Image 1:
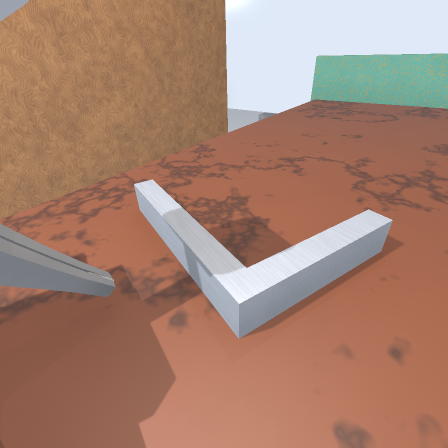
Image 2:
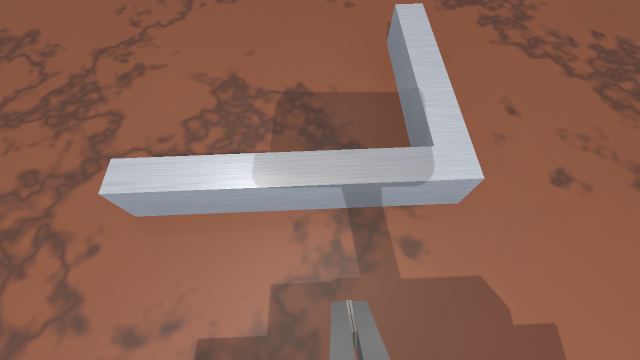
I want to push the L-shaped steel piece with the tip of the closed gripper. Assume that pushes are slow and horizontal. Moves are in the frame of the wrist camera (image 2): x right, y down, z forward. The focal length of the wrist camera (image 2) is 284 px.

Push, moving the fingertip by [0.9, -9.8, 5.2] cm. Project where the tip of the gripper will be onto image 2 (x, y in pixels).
[355, 91]

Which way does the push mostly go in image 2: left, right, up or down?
up

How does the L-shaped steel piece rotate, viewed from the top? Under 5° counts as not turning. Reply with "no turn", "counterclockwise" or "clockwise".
no turn

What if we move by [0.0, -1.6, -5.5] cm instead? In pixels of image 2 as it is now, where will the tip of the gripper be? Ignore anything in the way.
[378, 354]

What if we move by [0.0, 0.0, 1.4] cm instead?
[344, 293]

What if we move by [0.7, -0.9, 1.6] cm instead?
[360, 270]
